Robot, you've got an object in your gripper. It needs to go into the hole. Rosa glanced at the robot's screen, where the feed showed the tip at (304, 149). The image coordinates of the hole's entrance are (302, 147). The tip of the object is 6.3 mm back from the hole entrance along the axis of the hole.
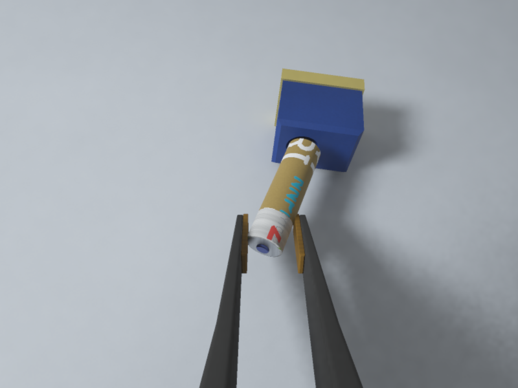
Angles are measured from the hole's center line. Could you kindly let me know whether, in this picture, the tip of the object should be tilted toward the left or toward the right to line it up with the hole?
The tip should be tilted toward the left.

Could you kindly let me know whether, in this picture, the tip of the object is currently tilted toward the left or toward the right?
The tip is tilted toward the right.

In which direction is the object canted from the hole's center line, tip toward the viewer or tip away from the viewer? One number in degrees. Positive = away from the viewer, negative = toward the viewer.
-0.1

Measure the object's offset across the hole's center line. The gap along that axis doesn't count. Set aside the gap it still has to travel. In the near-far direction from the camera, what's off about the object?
It's too near the camera.

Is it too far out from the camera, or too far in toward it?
Too far in toward the camera, 6 mm.
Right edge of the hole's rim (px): (319, 148)
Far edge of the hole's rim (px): (301, 158)
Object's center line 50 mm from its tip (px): (263, 247)
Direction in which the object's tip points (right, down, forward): [0.37, -0.77, 0.52]
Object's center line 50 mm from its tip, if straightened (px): (297, 254)
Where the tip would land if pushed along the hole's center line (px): (305, 139)
